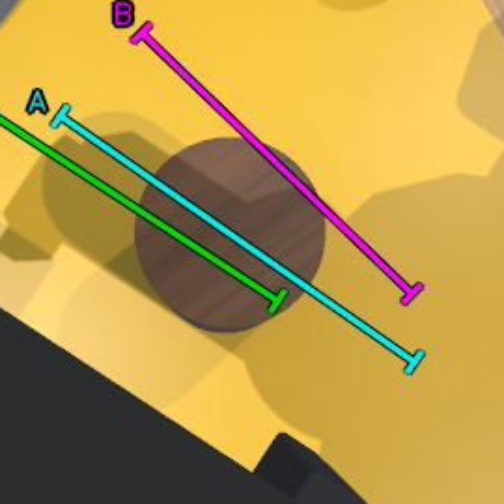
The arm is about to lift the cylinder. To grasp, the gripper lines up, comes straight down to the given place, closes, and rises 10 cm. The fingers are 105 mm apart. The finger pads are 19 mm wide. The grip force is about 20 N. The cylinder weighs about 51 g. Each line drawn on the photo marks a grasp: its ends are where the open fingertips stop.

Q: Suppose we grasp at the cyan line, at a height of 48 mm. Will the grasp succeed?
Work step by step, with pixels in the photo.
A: Open fingertips: (60, 115) and (414, 362)
Way in: clear.
The fingers overlap it by 5 mm from their tips.
Width at the pads: 45 mm
Once gripped, the pads press on it head-on.
Weight: about 51 g
Center of mass: (227, 249), 1 mm horizontally from the middle of where it's gripped
The pads can hold that.
Answer: Yes
